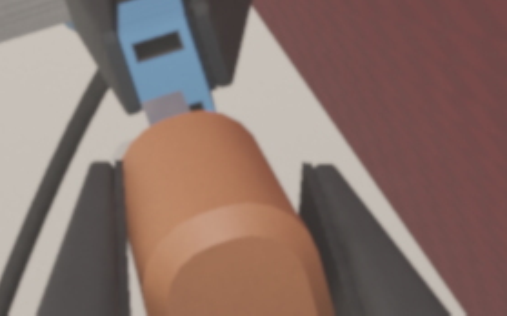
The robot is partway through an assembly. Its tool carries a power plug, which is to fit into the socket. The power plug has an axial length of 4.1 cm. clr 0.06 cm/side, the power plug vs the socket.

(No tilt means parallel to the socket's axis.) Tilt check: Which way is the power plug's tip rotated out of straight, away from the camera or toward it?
The tip is rotated 2° toward the camera.
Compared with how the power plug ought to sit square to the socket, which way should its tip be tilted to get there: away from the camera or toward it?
Away from the camera
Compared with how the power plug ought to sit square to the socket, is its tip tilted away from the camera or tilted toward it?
Toward it
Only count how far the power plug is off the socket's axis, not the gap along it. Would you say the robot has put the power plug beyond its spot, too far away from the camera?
Yes
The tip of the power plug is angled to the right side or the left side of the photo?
It is angled to the left side.
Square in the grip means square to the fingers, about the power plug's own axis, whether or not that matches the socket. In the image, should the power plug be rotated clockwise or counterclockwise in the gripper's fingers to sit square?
clockwise
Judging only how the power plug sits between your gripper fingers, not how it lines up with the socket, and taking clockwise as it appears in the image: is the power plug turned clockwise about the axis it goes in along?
No
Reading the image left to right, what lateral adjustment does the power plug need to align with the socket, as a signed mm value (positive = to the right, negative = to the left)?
+0.7 mm
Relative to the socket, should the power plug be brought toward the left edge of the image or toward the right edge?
It should be brought toward the right edge.
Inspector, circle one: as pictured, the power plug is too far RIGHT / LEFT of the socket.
Left
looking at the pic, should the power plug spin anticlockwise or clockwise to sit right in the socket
anticlockwise
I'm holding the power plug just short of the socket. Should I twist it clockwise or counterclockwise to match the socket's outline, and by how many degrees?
Counterclockwise, 2 degrees.
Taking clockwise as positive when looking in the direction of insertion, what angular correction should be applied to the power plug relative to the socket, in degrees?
-2°
